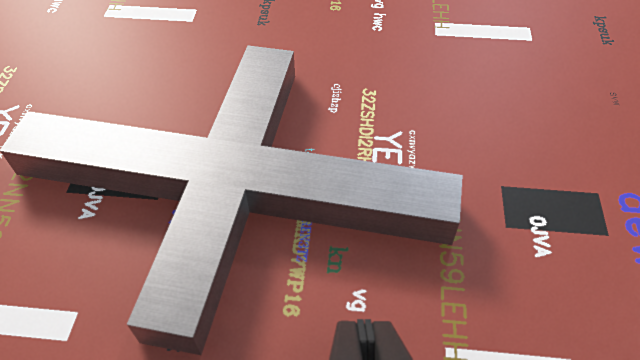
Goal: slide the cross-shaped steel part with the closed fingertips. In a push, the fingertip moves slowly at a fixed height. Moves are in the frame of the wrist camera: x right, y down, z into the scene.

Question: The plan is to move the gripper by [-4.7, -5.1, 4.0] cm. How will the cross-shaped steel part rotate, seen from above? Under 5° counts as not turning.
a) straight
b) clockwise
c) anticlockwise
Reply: a
